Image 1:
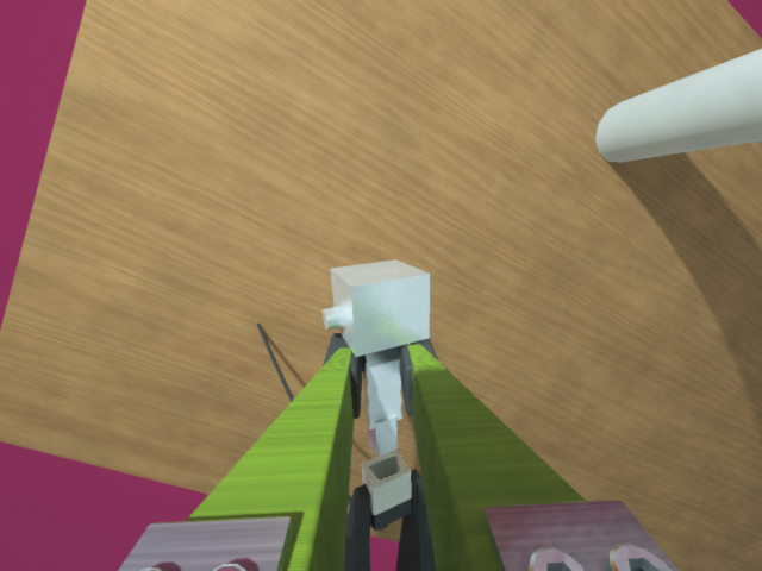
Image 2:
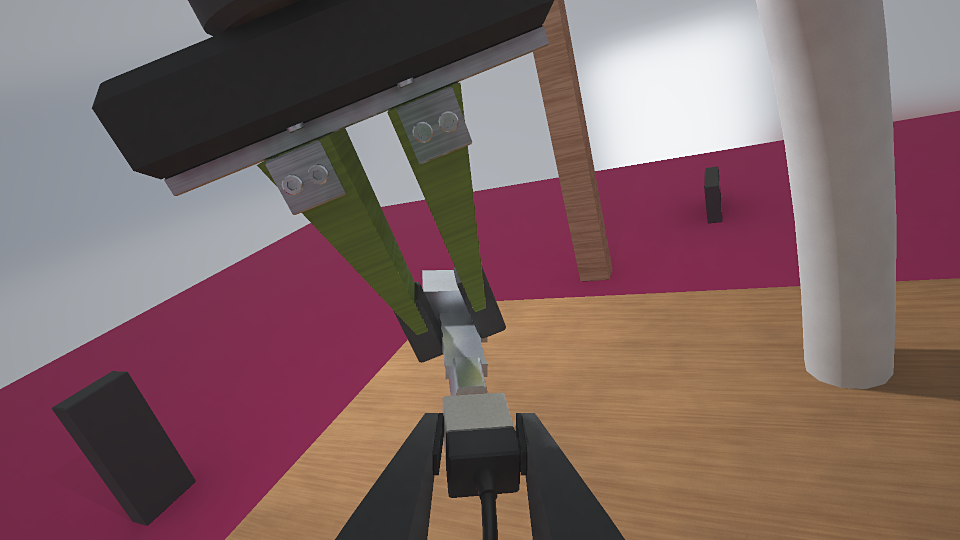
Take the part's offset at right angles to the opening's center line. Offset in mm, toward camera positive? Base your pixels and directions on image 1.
-1.5 mm
